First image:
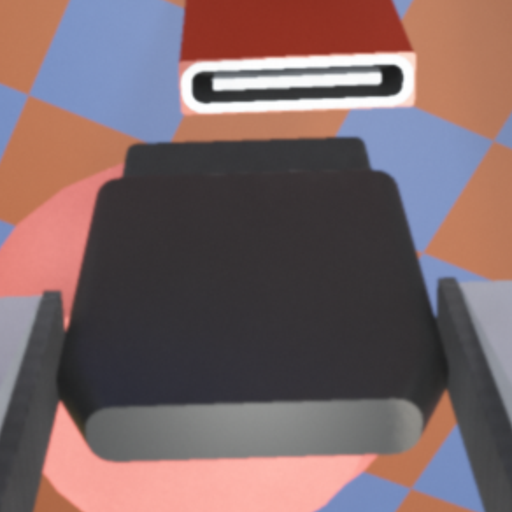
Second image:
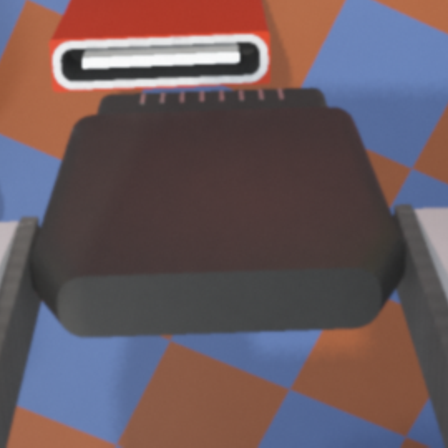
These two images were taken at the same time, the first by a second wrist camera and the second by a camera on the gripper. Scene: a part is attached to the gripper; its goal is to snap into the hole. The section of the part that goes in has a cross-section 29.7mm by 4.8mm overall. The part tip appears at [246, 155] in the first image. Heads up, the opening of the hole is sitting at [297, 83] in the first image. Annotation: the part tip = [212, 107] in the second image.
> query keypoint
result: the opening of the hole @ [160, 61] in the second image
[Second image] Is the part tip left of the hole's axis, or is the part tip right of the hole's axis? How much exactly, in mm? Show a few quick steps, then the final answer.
Leading end at [212, 107], hole at [160, 61]
Gap along the axis ≈ 19.8 mm
Pushed straight in, it lands at [210, 59]
Its miss has a component of 50.0 px right
Scale that way ≈ 6.61 px/mm
Offset = 50.0 / 6.61 = 7.6 mm
=> Right, 7.6 mm
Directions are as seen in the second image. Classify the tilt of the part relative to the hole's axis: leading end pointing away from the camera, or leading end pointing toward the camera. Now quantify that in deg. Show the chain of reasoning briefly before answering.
Leading end at [212, 107]
30 mm back along its center line: [216, 214]
If it were straight, that would be at [215, 214]
The difference has a component of 0.1 px toward the camera
At about 8.95 px/mm, that's 0.1 / 8.95 = 0.0 mm
Its back end leans asin(0.0 / 30) = 0° that way
=> 0 degrees
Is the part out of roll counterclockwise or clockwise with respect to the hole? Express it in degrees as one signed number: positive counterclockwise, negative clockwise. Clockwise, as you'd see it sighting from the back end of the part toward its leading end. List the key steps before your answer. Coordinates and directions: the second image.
Across its leading end, its midline runs from [99, 111] to [324, 103]
Matched to the hole, that would run from [99, 111] to [324, 102]
So it's rolled about 0°
=> 0
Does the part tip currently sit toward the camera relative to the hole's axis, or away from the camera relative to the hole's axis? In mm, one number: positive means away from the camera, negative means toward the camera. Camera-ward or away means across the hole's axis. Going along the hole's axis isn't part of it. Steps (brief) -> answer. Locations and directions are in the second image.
The second image: leading end at [212, 107], hole at [160, 61]
The first image: leading end at [246, 155], hole at [297, 83]
Let g be the gap along the axis, d the offset away from the second image's camera, and s the offset to the right in the second image
s ≈ 7.6 mm
In the second image it looks 5.1 mm out along the axis: 0.32 g + 0.94 d - 0.07 s = 5.1
In the first image it looks 7.9 mm out along the axis: 0.44 g - 0.88 d - 0.18 s = 7.9
Solving: g = 19.7 mm, d = -0.7 mm
=> -0.7
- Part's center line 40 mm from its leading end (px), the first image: [252, 378]
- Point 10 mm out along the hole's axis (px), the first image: [302, 116]
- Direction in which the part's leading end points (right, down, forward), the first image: [-0.01, -0.38, 0.92]
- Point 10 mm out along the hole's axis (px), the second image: [157, 84]
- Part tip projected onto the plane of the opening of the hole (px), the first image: [243, 86]
